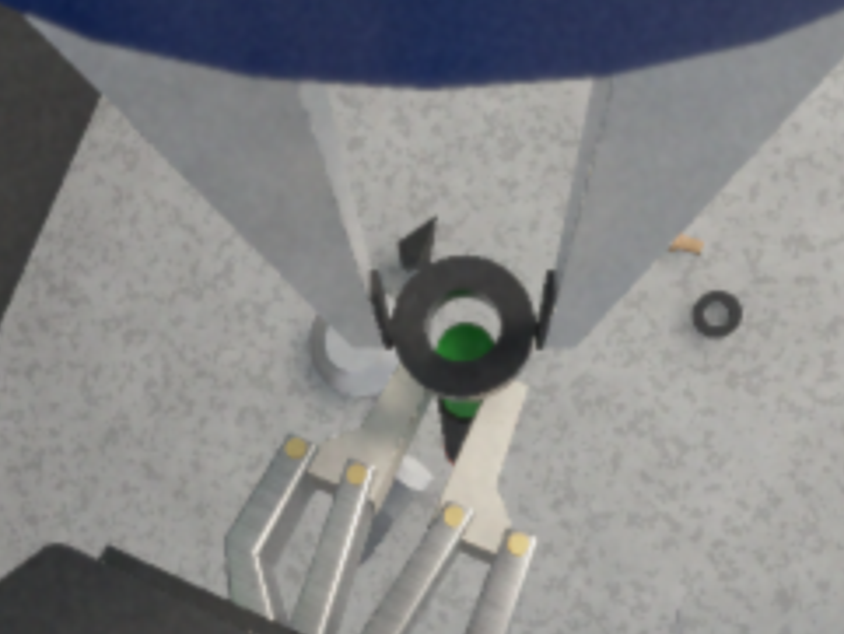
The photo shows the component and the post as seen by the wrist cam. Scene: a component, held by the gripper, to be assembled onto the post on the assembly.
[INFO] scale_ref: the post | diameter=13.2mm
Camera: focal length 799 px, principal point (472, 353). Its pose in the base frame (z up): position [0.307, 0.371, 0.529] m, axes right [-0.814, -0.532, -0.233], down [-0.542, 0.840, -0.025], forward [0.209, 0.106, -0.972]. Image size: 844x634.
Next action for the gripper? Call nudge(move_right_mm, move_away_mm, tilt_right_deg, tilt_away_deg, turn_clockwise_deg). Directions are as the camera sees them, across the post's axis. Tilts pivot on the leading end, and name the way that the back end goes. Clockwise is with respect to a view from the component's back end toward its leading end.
nudge(0.1, -1.8, 4, 8, 0)
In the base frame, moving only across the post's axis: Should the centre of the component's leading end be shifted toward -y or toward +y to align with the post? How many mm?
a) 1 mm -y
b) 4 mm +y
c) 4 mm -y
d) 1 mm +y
d
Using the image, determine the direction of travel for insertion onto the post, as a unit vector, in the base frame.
[0.03, 0.37, -0.93]
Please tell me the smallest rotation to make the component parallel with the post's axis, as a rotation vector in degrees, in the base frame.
[8, 1, 1]
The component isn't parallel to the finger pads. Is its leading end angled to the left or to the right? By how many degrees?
right, 3.4 deg
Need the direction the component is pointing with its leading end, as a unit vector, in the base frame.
[0.06, 0.23, -0.97]
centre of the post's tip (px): (466, 349)
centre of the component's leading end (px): (465, 332)
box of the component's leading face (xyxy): [396, 265, 535, 401]
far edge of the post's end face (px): (465, 322)
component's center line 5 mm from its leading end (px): (463, 327)
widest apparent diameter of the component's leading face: 139 px
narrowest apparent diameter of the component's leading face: 135 px
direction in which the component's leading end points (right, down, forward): [0.06, 0.18, 0.98]
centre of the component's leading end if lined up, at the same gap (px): (465, 340)
